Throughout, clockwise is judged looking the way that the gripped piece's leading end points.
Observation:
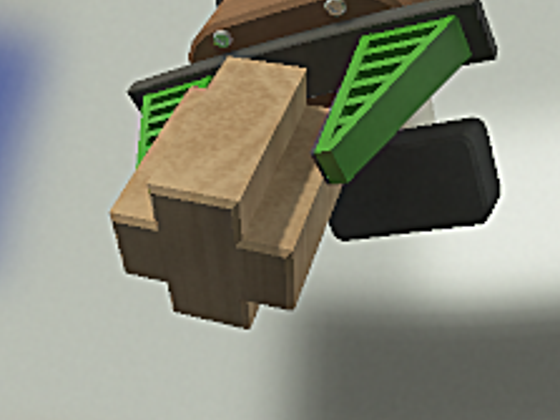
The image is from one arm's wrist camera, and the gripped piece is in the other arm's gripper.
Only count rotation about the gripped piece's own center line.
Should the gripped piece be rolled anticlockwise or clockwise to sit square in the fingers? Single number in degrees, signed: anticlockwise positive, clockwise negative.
-26
